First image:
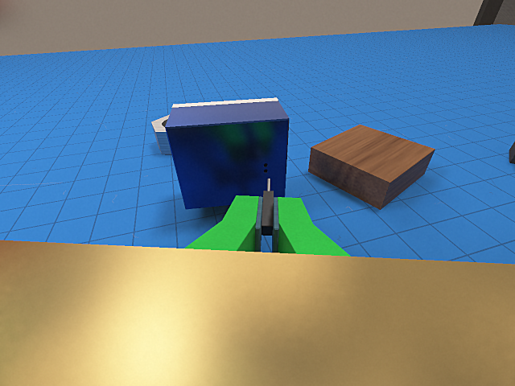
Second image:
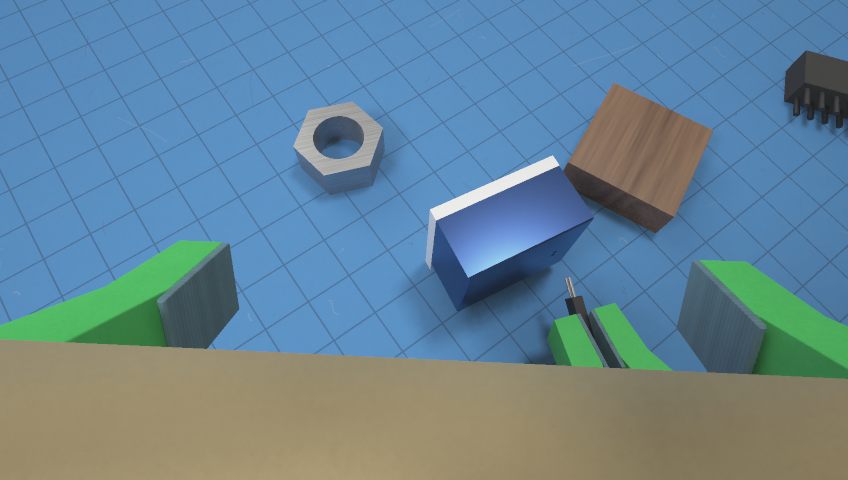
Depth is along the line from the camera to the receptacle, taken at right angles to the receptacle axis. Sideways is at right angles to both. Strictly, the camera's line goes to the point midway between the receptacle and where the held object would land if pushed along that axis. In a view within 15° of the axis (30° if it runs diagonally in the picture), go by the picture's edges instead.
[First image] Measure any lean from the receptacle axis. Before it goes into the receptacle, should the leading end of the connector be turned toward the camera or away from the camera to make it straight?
away
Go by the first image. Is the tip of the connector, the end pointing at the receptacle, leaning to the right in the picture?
Yes
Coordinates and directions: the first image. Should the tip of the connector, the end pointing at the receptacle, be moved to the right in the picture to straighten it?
No
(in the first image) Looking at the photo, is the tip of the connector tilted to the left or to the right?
To the right.
